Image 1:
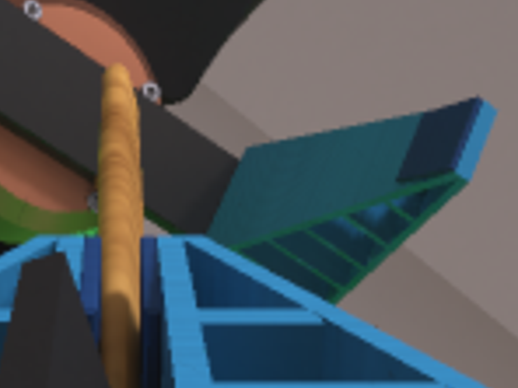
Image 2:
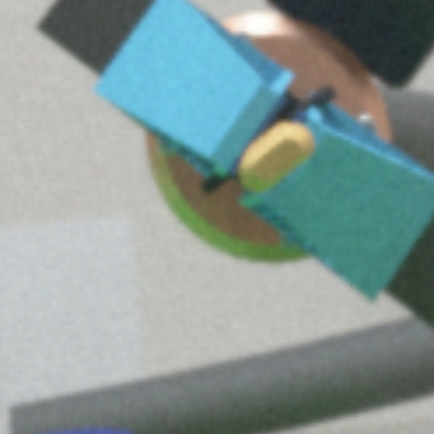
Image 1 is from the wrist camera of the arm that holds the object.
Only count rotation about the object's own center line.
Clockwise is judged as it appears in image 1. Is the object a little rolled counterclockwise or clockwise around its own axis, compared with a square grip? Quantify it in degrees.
Counterclockwise, 17°
